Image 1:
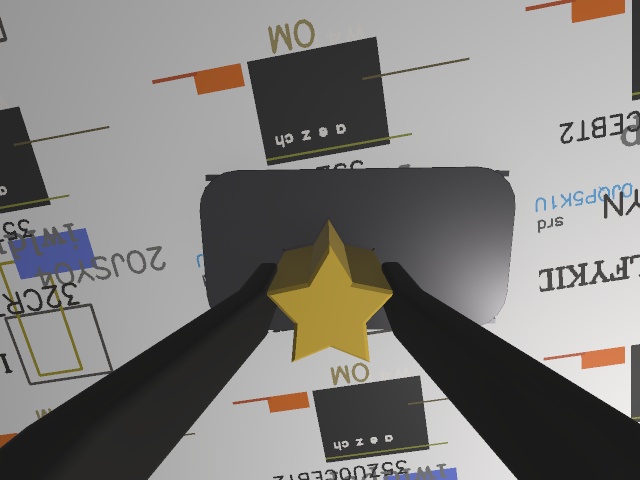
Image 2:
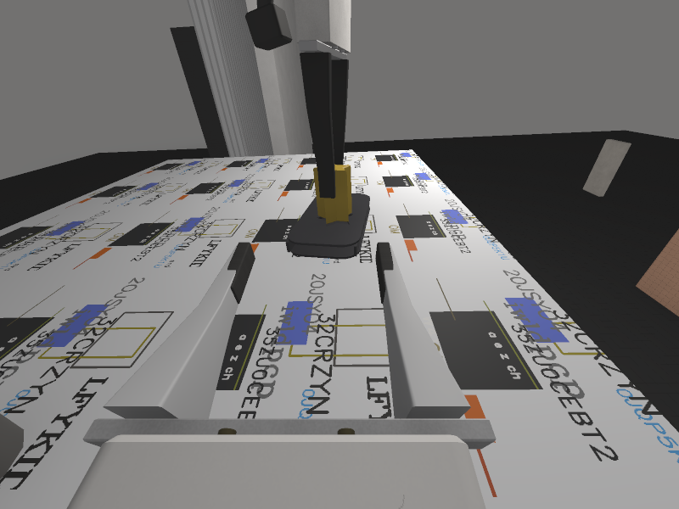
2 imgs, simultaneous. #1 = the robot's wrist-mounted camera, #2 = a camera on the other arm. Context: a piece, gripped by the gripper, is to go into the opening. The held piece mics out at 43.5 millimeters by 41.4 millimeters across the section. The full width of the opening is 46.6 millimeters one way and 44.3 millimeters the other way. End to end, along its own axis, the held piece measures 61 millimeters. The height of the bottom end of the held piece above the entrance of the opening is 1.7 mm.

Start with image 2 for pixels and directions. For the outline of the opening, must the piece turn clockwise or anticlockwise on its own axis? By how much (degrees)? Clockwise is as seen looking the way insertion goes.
0°
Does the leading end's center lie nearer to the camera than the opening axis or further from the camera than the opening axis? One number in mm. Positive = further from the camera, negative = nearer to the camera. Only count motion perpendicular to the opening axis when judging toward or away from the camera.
0
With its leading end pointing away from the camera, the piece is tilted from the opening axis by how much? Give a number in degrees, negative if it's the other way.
0
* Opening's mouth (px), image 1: (328, 263)
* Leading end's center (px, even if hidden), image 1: (328, 264)
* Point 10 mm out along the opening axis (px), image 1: (328, 268)
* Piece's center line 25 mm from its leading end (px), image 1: (329, 279)
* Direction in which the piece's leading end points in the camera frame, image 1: [0.02, -0.20, 0.98]
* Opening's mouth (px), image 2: (335, 218)
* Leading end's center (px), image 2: (335, 217)
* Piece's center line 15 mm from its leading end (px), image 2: (335, 205)
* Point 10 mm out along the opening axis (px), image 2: (335, 211)
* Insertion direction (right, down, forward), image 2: [0.04, 0.83, 0.56]
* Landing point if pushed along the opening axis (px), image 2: (335, 218)
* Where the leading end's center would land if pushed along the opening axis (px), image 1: (328, 263)
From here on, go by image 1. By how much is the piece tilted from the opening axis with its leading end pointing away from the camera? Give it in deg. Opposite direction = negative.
0
